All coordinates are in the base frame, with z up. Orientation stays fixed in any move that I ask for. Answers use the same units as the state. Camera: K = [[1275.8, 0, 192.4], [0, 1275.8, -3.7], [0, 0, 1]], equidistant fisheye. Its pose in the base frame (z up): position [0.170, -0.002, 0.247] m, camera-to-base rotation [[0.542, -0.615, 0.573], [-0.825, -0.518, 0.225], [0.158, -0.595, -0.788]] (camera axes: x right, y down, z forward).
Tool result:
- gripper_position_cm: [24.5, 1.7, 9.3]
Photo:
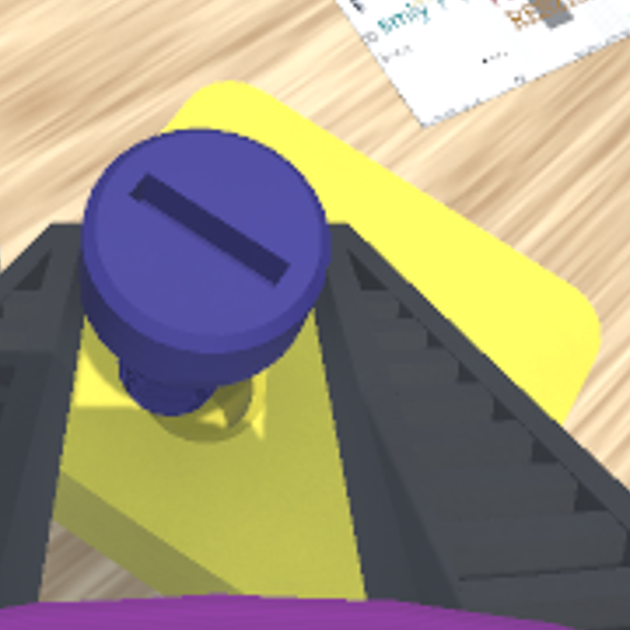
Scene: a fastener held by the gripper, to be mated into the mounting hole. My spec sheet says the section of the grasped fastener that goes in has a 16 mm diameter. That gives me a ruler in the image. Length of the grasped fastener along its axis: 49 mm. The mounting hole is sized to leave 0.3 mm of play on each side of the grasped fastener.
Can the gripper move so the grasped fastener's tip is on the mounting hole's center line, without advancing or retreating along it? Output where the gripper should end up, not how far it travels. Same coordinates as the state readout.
[24.7, 1.2, 9.3]
